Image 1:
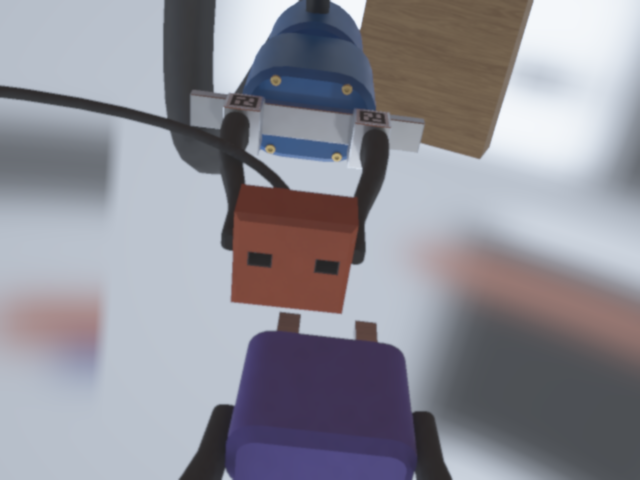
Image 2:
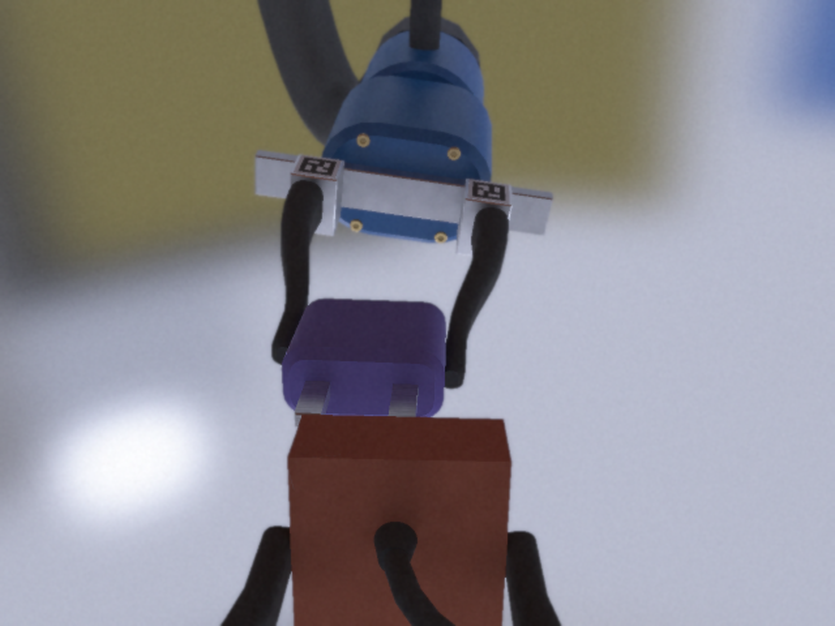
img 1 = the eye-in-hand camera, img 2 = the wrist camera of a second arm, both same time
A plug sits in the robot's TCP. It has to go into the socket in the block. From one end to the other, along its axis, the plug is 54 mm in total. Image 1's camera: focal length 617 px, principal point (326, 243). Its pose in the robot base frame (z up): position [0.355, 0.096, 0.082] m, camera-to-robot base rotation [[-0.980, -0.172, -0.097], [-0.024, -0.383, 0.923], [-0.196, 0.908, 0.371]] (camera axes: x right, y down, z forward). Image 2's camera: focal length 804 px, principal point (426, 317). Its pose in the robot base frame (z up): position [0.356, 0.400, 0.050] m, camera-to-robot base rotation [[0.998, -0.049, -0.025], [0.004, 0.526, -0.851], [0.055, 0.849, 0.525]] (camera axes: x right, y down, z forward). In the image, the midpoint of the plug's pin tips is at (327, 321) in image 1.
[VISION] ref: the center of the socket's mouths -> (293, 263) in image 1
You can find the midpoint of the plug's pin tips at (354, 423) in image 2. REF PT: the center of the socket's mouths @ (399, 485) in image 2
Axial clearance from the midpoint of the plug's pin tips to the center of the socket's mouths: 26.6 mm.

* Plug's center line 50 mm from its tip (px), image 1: (320, 459)
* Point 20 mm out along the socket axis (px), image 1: (289, 303)
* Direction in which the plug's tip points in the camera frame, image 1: [0.03, -0.50, 0.86]
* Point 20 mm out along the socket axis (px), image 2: (403, 439)
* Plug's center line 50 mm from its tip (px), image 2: (374, 333)
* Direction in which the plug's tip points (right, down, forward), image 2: [-0.03, 0.40, -0.92]
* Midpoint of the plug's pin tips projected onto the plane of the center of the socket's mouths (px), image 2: (342, 481)
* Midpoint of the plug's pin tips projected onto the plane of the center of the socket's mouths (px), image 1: (329, 265)
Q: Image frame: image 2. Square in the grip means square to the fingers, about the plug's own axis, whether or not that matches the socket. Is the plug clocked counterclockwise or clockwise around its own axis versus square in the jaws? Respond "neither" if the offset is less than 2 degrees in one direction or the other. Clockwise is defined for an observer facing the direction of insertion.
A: Clockwise
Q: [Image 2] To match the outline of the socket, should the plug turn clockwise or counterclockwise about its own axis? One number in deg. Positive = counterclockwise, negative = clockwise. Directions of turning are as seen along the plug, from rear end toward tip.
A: 0
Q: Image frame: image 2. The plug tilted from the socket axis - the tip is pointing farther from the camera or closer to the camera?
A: Farther
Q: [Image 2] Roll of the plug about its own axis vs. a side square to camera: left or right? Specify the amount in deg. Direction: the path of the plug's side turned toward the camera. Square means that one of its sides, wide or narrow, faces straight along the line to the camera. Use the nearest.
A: Left, 11 degrees
